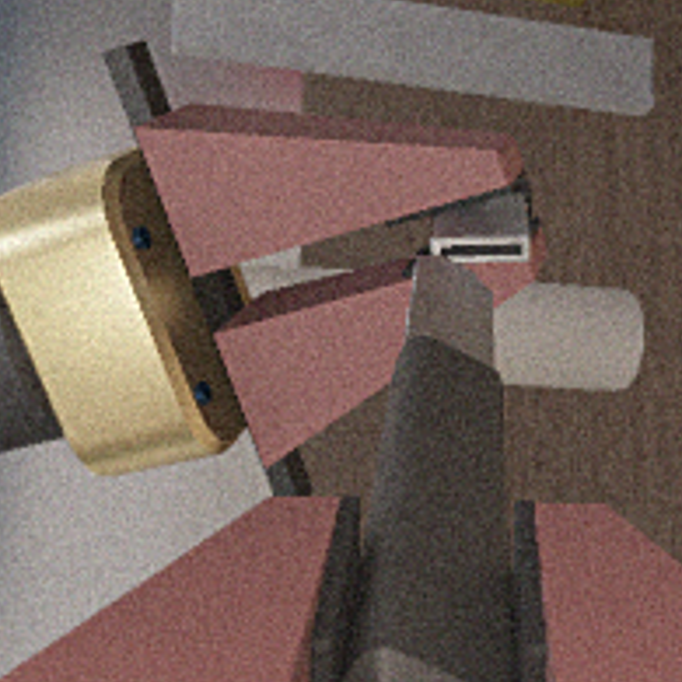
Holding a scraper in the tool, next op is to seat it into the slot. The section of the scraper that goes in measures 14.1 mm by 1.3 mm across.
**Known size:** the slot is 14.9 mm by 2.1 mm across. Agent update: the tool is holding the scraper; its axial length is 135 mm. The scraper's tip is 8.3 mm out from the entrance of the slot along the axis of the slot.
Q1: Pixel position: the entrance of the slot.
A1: x=481, y=250

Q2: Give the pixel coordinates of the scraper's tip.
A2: x=455, y=264

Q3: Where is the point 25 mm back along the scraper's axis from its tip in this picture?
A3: x=452, y=307

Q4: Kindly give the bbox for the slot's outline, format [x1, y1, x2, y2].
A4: [440, 243, 522, 257]

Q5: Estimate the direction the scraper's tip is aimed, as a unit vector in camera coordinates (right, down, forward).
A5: [0.04, -0.40, 0.91]

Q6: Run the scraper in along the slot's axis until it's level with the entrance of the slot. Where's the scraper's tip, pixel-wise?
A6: x=455, y=251

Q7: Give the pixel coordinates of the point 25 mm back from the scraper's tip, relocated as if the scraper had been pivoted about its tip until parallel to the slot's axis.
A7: x=452, y=307

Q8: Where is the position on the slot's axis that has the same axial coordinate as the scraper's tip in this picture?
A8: x=481, y=262

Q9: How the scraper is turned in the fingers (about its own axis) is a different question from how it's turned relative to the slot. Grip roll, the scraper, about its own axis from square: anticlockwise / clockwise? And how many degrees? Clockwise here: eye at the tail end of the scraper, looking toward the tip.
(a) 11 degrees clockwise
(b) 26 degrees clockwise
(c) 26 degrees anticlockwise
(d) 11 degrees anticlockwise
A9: b

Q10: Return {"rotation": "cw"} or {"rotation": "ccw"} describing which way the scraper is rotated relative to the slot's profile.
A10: {"rotation": "cw"}

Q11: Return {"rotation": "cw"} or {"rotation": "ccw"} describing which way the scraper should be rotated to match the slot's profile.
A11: {"rotation": "ccw"}
